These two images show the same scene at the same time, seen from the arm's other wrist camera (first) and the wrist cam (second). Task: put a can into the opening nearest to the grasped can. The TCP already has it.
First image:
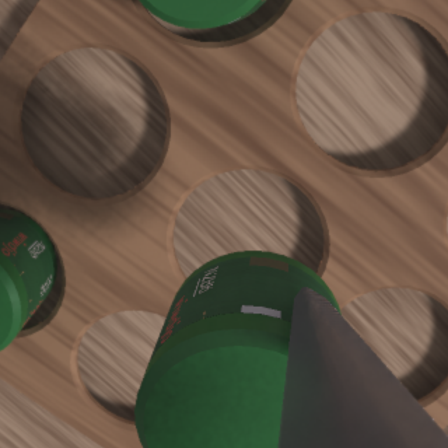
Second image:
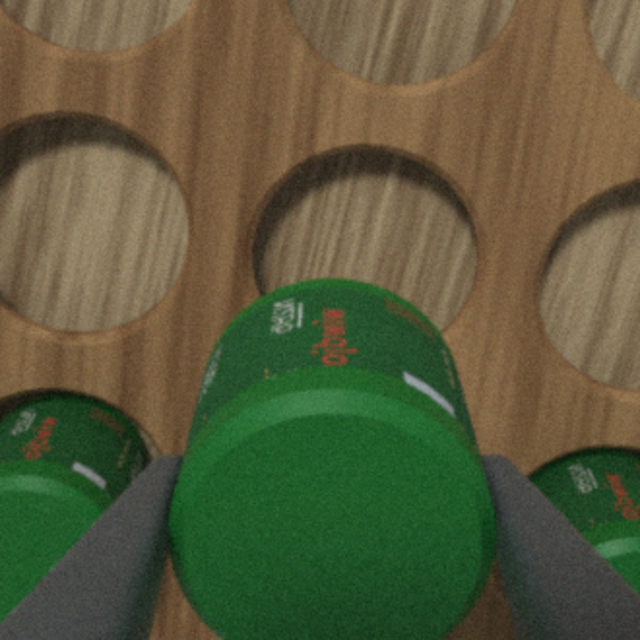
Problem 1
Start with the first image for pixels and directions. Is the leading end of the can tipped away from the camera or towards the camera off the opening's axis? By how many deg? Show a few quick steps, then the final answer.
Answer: If it were straight, the can would be seen about 28° from end-on
It's seen about 28° from end-on
Its rear end leans 28 - 28 = 0°
Answer: 0 degrees
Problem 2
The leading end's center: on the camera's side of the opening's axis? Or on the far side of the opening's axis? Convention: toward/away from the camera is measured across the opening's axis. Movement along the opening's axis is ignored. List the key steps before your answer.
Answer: The first image: leading end at [255, 328], opening at [247, 245]
The second image: leading end at [331, 393], opening at [365, 262]
Let g be the gap along the axis, d the offset away from the first image's camera, and s the offset to the right in the first image
s ≈ 5.6 mm
In the first image it looks 17.7 mm out along the axis: 0.36 g + 0.93 d - 0.03 s = 17.7
In the second image it looks 19.0 mm out along the axis: 0.34 g - 0.28 d - 0.9 s = 19.0
Solving: g = 65.6 mm, d = -6.2 mm
Answer: Camera's side
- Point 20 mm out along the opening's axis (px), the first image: [242, 269]
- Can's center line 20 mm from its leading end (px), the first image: [249, 376]
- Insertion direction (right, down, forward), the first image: [0.02, -0.42, 0.91]
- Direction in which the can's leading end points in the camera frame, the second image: [0.00, -0.25, 0.97]
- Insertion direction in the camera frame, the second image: [0.00, -0.25, 0.97]
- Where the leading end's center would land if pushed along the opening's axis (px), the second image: [330, 249]
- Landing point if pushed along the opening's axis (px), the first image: [267, 231]
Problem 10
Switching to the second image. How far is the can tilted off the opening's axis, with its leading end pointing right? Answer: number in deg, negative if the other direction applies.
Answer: 0
